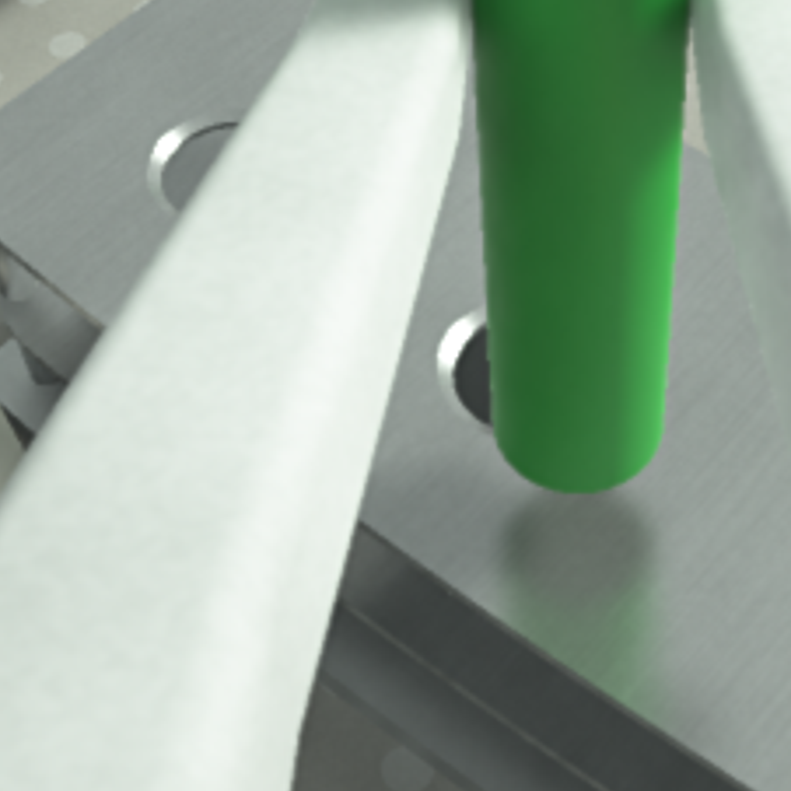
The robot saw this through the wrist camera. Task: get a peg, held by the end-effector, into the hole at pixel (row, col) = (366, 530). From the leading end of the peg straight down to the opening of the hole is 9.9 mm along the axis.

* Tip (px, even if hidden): [578, 429]
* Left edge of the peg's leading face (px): [505, 430]
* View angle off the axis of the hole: 36.5°
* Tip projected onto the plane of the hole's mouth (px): [577, 487]
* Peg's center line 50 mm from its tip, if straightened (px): [578, 27]
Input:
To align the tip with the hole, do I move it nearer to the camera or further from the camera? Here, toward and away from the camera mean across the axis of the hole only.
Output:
Further
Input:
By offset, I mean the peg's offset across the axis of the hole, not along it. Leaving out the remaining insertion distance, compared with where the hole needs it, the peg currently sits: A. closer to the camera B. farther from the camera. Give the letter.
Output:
A
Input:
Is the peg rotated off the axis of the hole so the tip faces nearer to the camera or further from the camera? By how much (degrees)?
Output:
Further, 0.8°
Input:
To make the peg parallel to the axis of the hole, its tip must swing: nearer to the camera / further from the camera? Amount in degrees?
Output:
Nearer, 0.8°
